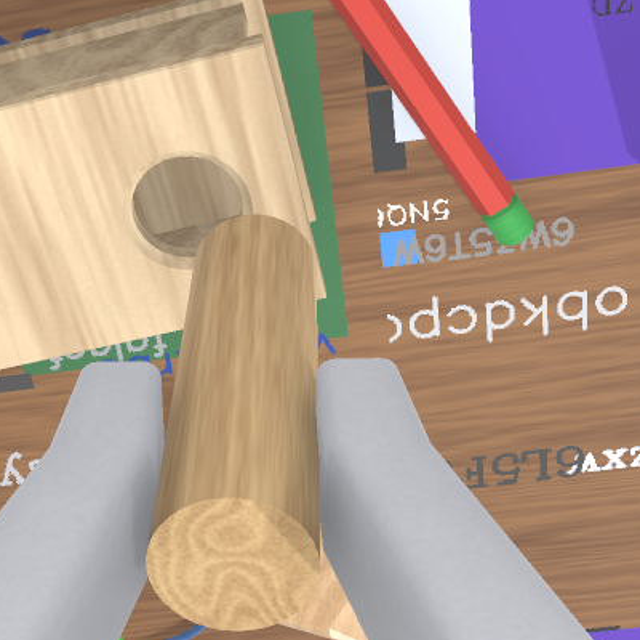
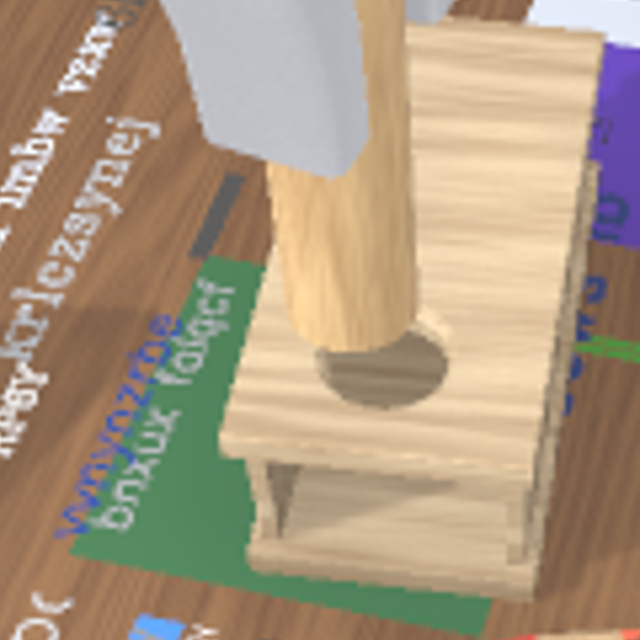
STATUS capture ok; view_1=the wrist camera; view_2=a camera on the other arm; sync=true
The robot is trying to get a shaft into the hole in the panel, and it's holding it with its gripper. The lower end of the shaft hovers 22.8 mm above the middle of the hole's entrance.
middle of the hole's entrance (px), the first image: [187, 212]
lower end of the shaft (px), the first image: [255, 269]
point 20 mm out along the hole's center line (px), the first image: [183, 268]
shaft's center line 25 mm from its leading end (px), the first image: [248, 357]
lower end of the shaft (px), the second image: [352, 304]
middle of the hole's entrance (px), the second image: [387, 353]
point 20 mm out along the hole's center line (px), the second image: [377, 262]
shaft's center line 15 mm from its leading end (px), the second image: [345, 222]
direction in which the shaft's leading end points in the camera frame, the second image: [-0.04, 0.57, 0.82]
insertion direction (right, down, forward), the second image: [-0.02, 0.53, 0.85]
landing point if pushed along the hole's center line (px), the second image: [365, 408]
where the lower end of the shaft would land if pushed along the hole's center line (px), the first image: [252, 204]
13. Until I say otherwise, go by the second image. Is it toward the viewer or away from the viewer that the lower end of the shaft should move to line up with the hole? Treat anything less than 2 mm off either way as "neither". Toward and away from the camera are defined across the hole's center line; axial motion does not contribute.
away
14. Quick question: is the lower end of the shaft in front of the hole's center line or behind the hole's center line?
in front
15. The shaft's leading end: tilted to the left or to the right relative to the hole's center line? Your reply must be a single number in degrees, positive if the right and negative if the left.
-1
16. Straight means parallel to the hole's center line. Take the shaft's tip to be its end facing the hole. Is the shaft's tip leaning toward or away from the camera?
It's leaning toward the camera.
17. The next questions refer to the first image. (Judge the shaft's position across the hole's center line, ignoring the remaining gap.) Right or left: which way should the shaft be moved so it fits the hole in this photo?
left
